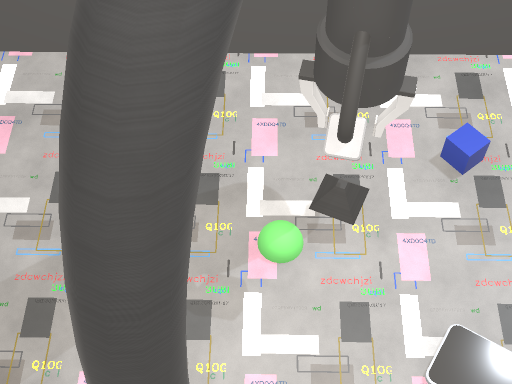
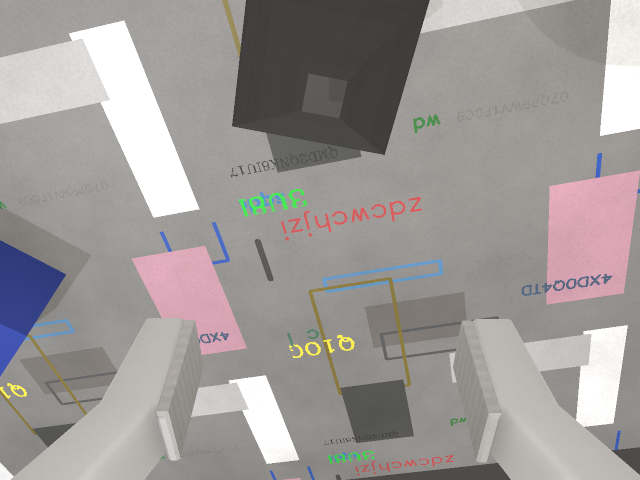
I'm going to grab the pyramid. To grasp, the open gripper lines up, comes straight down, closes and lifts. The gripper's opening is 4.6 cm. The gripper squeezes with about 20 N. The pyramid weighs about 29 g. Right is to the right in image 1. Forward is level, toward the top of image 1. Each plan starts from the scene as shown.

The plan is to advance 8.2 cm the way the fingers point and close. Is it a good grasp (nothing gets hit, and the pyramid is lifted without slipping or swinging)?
No

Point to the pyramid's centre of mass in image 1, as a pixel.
(340, 194)

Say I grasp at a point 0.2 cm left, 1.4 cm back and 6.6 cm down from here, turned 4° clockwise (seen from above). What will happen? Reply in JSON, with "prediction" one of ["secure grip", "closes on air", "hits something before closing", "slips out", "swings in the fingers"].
{"prediction": "closes on air"}
